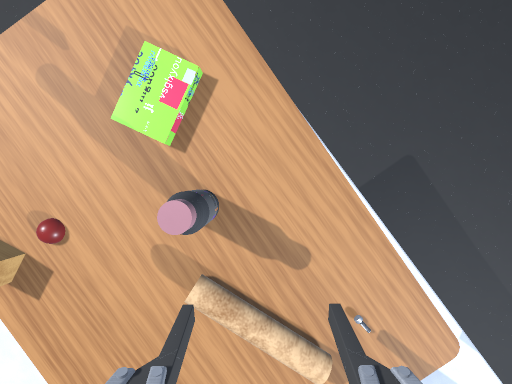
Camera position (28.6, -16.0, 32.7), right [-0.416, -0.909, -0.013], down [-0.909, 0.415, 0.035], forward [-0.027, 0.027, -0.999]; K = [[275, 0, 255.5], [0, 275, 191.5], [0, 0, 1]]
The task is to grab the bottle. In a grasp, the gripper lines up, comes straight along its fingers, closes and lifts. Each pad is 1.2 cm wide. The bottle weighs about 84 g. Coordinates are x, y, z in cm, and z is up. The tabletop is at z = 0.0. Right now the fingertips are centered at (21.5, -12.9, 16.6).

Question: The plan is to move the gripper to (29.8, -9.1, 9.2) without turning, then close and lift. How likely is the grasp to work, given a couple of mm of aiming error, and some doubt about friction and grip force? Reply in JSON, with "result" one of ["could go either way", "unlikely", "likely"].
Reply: {"result": "likely"}
